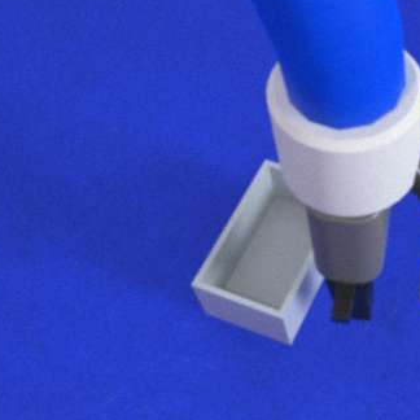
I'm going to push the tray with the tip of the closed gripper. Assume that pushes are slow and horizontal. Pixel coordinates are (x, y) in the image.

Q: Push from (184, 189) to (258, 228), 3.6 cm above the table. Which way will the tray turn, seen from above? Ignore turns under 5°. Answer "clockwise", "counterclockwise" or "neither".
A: neither
